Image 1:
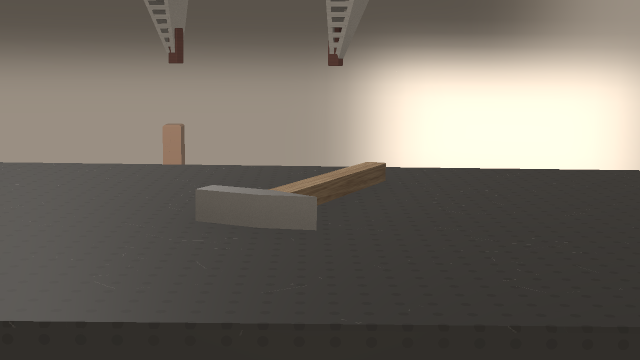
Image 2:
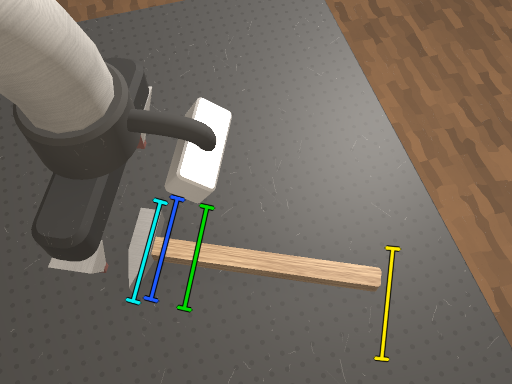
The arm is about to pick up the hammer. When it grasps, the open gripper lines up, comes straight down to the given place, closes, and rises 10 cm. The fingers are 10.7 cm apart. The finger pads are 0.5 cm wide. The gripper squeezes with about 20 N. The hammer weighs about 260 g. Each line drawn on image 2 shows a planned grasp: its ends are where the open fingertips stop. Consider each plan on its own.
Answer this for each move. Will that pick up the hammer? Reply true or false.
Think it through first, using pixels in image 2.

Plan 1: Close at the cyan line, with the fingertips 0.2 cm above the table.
Open fingertips: (133, 301) and (160, 201)
Way in: clear.
The fingers overlap it by 1.8 cm from their tips.
Width at the pads: 8.1 cm
Once gripped, the pads press on it head-on.
Weight: about 260 g
Center of mass: (162, 246), 2.4 cm horizontally from the middle of where it's gripped
The pads can hold that.
Answer: true

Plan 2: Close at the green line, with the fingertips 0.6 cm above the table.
Open fingertips: (184, 308) and (206, 206)
Way in: clear.
The fingers overlap it by 0.9 cm from their tips.
Width at the pads: 1.8 cm
Once gripped, the pads press on it head-on.
Weight: about 260 g
Center of mass: (162, 246), 3.4 cm horizontally from the middle of where it's gripped
The pads can hold that.
Answer: true
